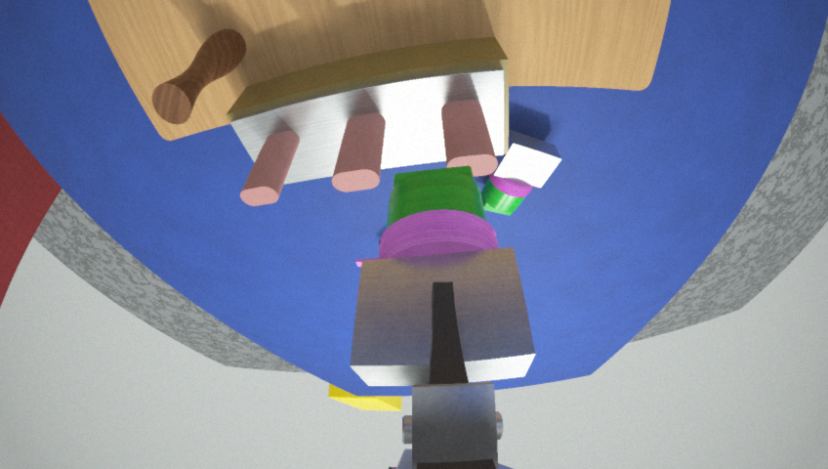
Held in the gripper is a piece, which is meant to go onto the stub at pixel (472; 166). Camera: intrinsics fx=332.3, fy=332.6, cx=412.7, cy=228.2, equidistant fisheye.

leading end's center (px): (434, 187)
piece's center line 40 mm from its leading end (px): (439, 266)
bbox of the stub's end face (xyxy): [446, 154, 497, 177]
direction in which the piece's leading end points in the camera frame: [0.01, -0.73, 0.68]

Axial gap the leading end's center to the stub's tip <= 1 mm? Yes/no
no
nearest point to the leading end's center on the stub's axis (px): (479, 206)
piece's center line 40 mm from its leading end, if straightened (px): (439, 272)
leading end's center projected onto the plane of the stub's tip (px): (432, 146)

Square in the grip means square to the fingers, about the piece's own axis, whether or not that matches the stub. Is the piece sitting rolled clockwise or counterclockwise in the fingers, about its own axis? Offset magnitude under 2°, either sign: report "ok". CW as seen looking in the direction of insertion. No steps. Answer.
counterclockwise

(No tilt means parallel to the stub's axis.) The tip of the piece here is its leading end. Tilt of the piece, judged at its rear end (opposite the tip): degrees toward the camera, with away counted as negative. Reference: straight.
5°

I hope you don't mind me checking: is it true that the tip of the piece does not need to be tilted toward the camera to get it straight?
No

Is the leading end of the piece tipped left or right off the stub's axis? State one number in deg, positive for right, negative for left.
-1

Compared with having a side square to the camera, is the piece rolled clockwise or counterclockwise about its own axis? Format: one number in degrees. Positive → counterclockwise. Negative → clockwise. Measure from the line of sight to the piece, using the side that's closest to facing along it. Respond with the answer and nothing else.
3

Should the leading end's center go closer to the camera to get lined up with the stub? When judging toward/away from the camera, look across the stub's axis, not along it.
no

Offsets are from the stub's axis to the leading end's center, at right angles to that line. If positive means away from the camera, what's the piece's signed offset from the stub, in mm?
-15.2 mm
